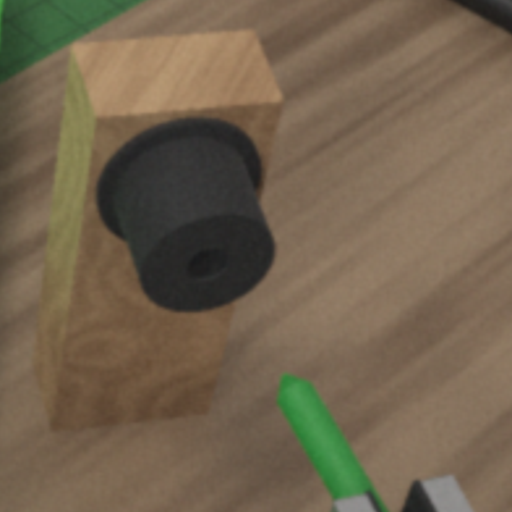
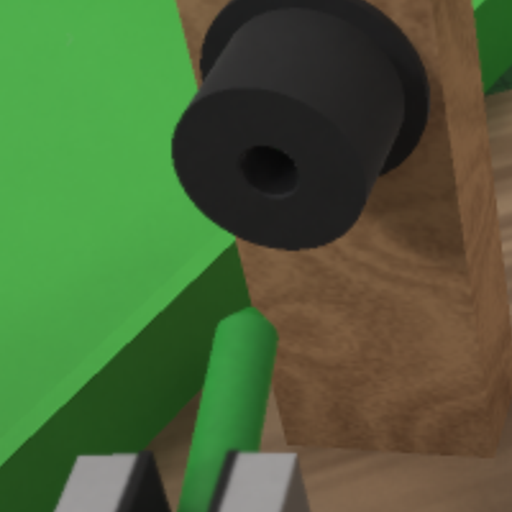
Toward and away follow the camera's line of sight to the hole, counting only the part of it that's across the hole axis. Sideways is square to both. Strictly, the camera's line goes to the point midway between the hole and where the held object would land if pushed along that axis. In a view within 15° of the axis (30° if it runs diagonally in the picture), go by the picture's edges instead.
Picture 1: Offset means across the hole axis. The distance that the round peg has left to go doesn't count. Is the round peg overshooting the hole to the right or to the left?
right

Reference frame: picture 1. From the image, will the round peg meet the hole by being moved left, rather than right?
Yes

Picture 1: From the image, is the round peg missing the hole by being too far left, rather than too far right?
No

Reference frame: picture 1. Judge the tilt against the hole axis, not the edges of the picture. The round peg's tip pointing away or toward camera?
toward

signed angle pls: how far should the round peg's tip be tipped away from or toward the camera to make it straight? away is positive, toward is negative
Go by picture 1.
+6°

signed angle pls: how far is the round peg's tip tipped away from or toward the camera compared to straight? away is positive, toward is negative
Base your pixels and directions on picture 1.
-6°

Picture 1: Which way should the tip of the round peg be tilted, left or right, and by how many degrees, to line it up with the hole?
Right, 9 degrees

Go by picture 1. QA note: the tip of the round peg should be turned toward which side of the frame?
Right

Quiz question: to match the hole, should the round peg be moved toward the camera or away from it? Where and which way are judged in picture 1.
Toward it

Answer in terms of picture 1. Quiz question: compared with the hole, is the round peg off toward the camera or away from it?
Away from it
